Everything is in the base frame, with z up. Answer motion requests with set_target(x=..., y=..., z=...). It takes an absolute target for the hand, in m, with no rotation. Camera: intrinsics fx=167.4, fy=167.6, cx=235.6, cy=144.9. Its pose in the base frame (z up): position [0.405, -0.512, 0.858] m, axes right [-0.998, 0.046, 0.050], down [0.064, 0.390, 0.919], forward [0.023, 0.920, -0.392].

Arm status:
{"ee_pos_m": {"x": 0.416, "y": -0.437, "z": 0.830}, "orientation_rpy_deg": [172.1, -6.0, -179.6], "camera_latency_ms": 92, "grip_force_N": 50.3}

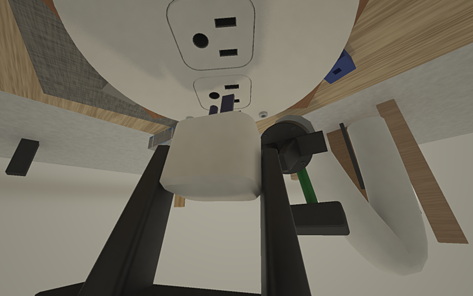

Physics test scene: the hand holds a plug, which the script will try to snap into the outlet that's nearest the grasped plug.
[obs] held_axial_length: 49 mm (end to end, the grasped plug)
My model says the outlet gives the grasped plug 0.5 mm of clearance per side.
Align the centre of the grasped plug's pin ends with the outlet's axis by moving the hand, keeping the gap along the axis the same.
set_target(x=0.416, y=-0.433, z=0.830)

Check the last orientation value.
[172.1, -6.0, -179.6]

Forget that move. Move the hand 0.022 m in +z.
set_target(x=0.416, y=-0.437, z=0.852)
